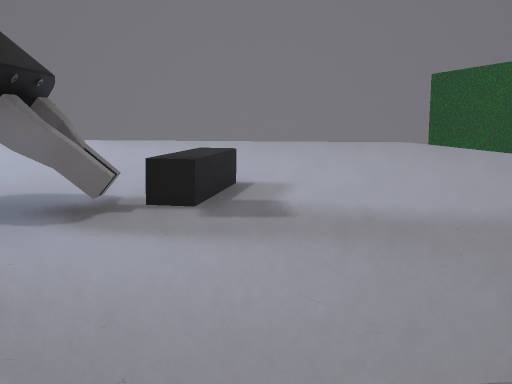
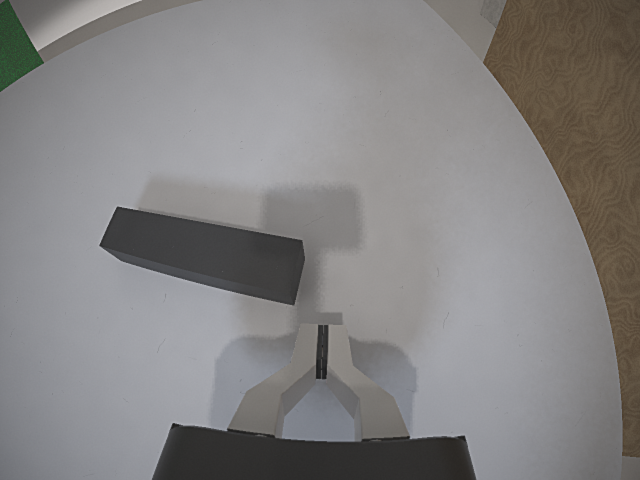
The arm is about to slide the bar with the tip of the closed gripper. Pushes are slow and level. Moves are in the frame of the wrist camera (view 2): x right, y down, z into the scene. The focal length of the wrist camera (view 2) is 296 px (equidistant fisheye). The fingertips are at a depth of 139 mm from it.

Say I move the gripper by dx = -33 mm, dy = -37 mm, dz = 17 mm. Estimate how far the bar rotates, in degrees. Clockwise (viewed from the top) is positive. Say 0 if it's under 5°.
-19

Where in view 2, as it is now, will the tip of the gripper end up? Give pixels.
(260, 258)

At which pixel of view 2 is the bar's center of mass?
(193, 252)

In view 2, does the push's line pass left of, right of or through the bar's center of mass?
Right of it

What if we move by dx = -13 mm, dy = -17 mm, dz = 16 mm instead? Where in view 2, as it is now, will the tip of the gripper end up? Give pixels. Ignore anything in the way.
(297, 295)

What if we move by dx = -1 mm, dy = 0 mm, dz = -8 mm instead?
(321, 340)
